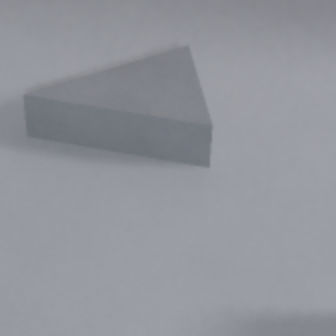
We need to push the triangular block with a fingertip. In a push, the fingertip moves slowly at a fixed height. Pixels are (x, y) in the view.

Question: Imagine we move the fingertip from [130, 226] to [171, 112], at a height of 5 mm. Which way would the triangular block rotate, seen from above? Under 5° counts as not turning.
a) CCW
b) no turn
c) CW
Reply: a
